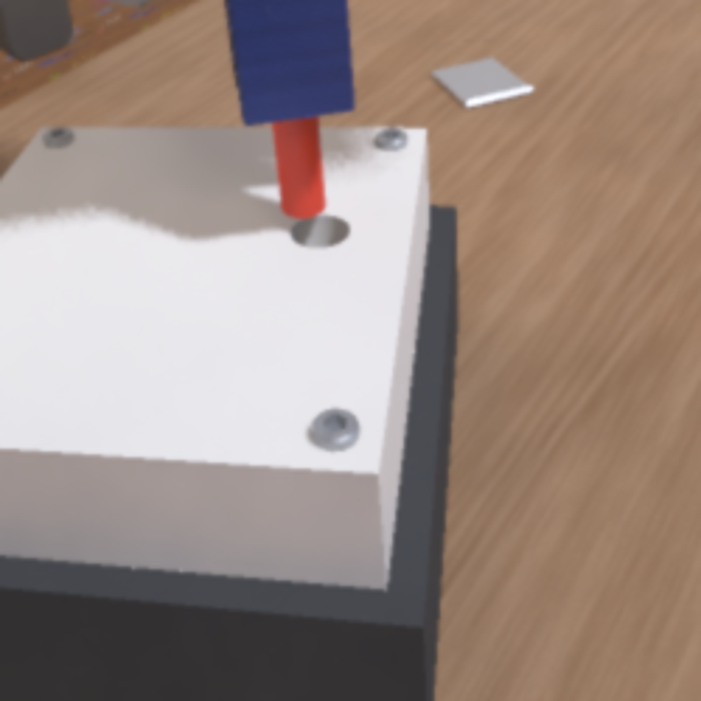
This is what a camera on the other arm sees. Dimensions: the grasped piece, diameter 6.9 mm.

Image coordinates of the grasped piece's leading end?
(303,206)
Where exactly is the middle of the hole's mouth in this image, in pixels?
(320,231)
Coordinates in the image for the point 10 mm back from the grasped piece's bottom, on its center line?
(298,148)
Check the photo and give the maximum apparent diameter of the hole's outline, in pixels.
60
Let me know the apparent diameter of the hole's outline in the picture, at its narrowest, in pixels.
33
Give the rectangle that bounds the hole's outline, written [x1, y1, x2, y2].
[290, 214, 350, 248]
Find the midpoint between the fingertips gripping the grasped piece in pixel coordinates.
(291,90)
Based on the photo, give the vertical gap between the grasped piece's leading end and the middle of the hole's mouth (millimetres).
3
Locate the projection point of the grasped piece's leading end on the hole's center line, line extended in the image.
(318,214)
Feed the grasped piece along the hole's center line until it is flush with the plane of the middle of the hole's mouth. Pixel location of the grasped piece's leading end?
(305,222)
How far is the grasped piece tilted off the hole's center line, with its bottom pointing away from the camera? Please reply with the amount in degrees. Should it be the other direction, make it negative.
0
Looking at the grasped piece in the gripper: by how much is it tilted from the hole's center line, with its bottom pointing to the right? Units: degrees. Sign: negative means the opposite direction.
0
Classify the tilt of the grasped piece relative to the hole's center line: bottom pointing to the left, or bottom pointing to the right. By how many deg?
0°
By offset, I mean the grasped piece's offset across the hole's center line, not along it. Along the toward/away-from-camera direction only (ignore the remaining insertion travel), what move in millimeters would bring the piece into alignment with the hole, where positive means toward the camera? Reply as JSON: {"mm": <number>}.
{"mm": 3}
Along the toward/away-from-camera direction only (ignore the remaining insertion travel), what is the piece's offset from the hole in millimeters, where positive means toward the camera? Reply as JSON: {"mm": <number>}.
{"mm": -3}
